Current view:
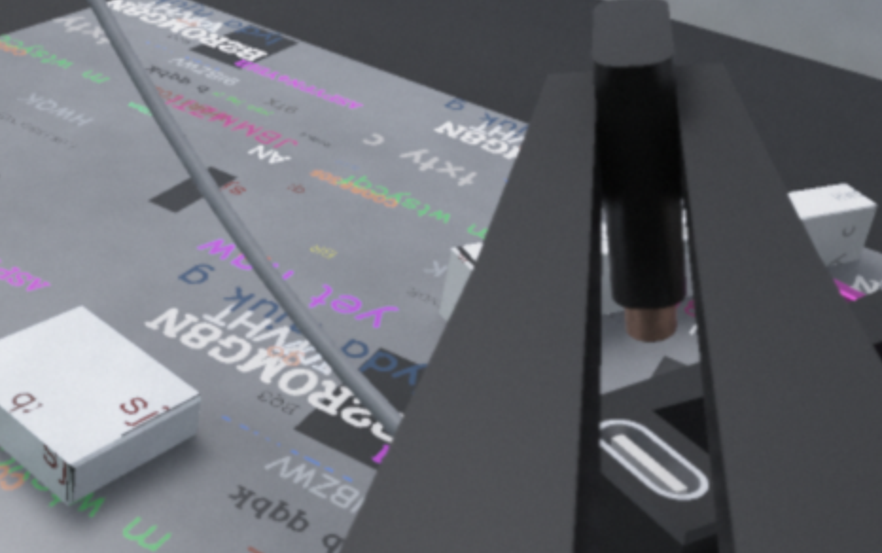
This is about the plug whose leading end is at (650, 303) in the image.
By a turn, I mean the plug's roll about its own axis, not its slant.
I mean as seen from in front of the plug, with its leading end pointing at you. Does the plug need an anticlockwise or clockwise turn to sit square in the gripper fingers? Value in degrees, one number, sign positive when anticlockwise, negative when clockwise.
0
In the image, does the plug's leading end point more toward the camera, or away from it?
Away
